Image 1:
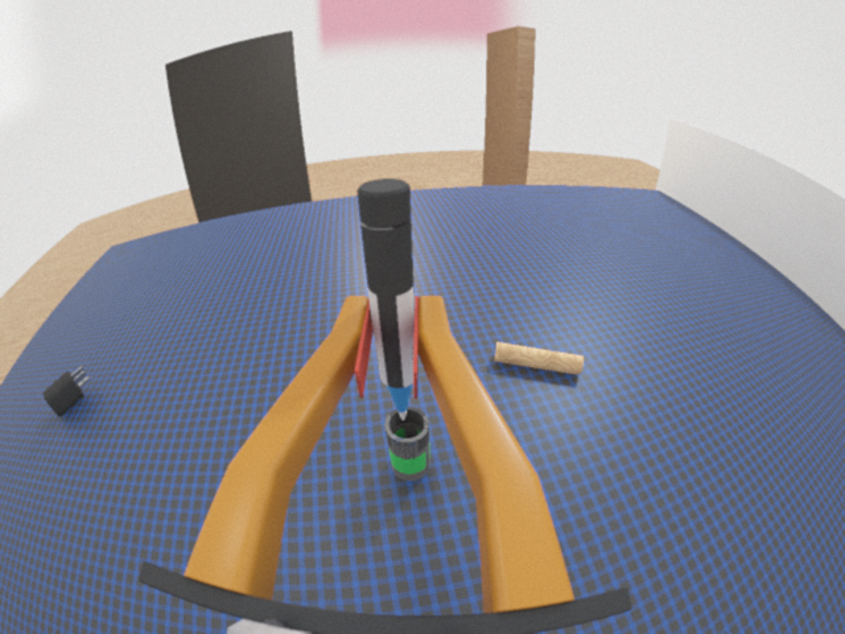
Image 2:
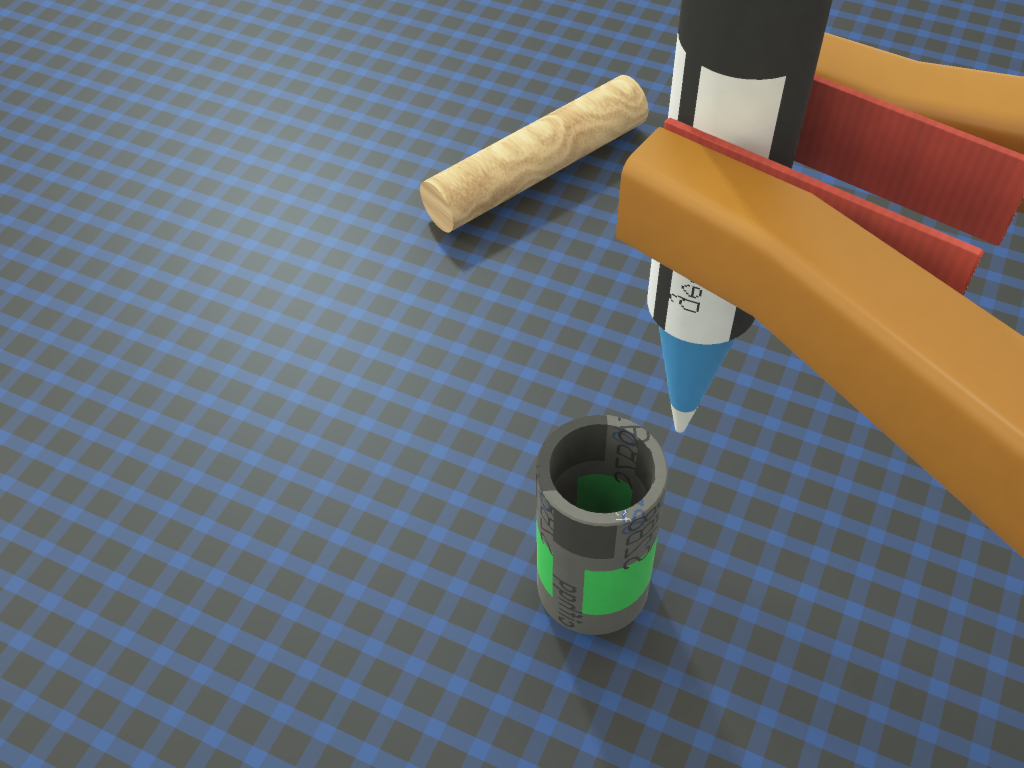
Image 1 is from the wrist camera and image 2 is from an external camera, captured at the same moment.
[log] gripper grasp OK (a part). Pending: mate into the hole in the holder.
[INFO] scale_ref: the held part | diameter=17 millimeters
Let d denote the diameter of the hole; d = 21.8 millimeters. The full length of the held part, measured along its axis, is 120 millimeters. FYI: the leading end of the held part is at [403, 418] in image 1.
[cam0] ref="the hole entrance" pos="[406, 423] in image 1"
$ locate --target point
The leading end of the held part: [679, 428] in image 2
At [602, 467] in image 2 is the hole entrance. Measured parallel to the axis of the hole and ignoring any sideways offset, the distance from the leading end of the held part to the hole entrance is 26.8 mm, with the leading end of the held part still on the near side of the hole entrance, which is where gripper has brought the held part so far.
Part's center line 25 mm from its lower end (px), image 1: [400, 387]
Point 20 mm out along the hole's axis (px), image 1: [405, 403]
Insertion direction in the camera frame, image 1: [0.02, 0.79, 0.62]
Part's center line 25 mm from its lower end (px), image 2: [695, 341]
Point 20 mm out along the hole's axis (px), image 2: [606, 411]
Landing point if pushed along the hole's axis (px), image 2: [666, 504]
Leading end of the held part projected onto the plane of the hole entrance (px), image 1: [405, 445]
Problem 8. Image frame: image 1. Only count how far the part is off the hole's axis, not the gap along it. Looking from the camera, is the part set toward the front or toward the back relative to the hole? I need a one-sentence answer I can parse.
It is set toward the front.
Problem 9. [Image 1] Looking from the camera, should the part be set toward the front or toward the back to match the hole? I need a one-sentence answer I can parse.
It should be set toward the back.
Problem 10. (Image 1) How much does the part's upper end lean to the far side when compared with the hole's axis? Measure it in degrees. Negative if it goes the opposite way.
0
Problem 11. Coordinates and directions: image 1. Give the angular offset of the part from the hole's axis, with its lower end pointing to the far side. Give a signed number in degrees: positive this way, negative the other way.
0
